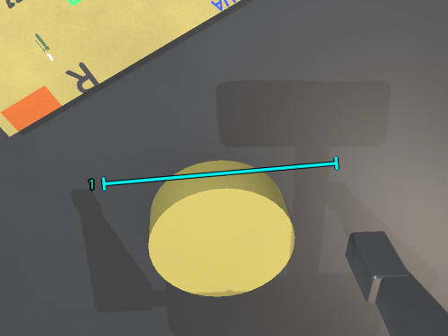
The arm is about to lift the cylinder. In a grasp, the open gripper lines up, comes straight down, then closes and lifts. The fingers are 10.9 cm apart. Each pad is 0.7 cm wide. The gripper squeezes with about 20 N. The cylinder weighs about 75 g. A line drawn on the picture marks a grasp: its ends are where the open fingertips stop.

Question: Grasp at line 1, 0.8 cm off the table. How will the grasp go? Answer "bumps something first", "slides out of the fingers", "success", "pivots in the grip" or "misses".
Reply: slides out of the fingers
